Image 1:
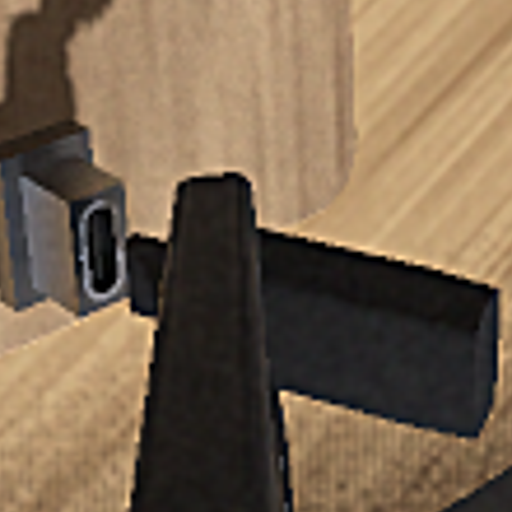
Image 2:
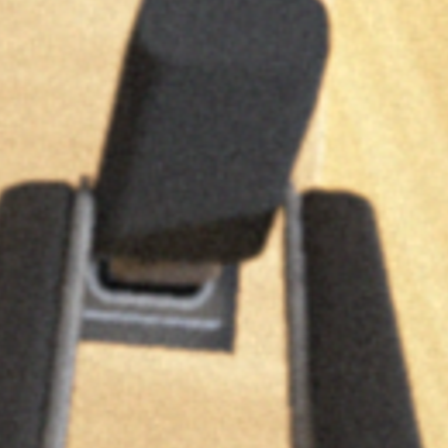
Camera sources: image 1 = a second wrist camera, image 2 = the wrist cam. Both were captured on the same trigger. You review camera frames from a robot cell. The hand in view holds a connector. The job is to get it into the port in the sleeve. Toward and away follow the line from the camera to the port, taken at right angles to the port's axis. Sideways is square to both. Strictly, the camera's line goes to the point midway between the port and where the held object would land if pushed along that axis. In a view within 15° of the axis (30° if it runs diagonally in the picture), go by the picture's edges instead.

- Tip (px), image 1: (132, 273)
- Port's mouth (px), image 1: (101, 250)
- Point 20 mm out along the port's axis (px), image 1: (242, 336)
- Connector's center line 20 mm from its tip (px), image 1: (339, 326)
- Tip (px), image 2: (164, 268)
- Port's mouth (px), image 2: (150, 276)
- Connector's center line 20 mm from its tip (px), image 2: (205, 129)
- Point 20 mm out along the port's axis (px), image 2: (164, 257)
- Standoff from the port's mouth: 4.0 mm
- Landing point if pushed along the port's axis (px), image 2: (161, 272)
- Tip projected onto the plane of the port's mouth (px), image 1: (106, 257)
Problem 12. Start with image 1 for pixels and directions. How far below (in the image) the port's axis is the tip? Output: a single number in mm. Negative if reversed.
0.3
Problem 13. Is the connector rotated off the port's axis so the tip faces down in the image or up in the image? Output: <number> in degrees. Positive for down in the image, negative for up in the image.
15
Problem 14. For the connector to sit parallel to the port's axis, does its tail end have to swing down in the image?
Yes
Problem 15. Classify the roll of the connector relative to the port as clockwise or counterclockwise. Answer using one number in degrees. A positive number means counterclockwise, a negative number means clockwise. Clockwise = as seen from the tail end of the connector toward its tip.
4
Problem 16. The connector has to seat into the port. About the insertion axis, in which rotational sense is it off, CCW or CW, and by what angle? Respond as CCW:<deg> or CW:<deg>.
CCW:4
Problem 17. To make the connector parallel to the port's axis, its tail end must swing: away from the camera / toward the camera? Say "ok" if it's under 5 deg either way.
Toward
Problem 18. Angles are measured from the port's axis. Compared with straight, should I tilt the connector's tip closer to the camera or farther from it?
Farther from the camera.
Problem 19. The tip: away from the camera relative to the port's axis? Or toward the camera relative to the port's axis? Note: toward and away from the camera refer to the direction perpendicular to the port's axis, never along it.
Away
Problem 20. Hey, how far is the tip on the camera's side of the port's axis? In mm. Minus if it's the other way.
-0.9
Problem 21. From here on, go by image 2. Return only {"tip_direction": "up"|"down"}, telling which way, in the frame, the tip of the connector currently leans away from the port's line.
{"tip_direction": "down"}
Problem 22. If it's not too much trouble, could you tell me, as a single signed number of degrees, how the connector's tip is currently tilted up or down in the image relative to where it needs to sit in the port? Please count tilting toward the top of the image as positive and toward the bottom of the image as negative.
-24°
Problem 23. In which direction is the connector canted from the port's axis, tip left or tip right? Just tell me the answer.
Left
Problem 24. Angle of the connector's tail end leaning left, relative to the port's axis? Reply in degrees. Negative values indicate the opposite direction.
-5
